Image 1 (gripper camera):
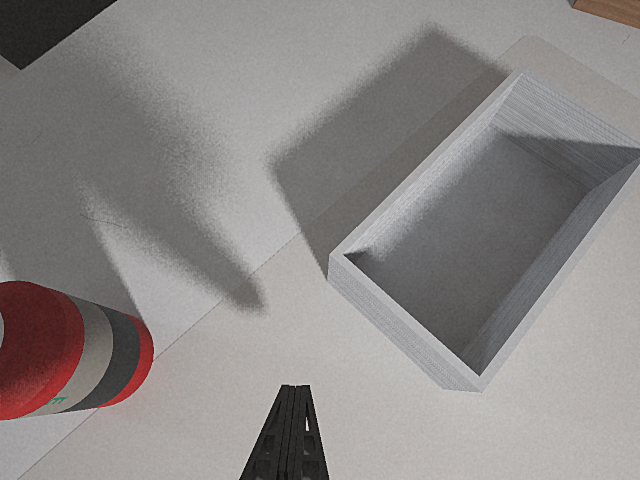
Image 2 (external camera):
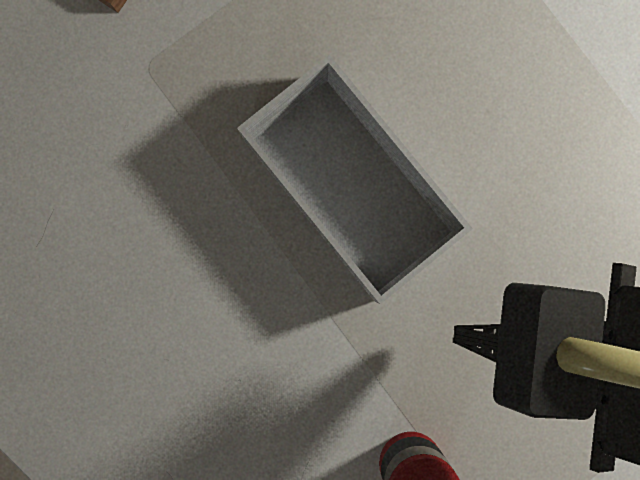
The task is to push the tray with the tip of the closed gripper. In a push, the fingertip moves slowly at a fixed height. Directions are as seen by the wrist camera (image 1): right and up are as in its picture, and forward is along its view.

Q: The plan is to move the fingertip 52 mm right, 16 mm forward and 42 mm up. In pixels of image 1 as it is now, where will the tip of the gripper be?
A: (412, 286)

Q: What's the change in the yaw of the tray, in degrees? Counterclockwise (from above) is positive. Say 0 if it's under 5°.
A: 0

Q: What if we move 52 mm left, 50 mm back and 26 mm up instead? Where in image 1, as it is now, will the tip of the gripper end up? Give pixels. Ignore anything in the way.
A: (90, 377)
